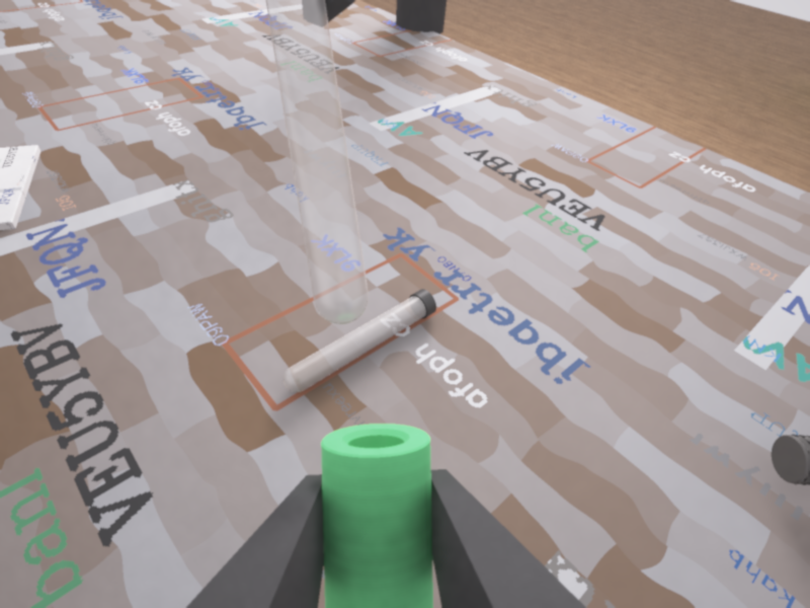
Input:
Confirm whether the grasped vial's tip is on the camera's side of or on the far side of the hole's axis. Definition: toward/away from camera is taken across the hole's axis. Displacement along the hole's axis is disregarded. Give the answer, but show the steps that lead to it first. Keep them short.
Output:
Tip at (345, 323), hole at (376, 437)
Gap along the axis ≈ 27.0 mm
Pushed straight in, it lands at (348, 441)
Its miss has a component of 2.4 px towards the camera
Scale that way ≈ 1.27 px/mm
Offset = 2.4 / 1.27 = 1.9 mm
Answer: camera's side
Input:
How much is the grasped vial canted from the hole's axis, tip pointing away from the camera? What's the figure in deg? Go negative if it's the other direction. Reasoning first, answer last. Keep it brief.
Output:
If it were straight, the grasped vial would be seen about 87° from end-on
It's seen about 82° from end-on
Its rear end leans 87 - 82 = 5° towards the camera, so its tip points away from the camera
Answer: 5
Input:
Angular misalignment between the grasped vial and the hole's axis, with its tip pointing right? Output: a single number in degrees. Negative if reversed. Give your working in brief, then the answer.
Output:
Tip at (345, 323)
50 mm back along its center line: (310, 96)
If it were straight, that would be at (340, 100)
The difference has a component of 29.0 px left
At about 4.59 px/mm, that's 29.0 / 4.59 = 6.3 mm
Its rear end leans asin(6.3 / 50) = 7° that way, so its tip points right
Answer: 7
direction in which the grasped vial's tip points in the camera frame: [0.14, 0.98, 0.11]
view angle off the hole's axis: 74°
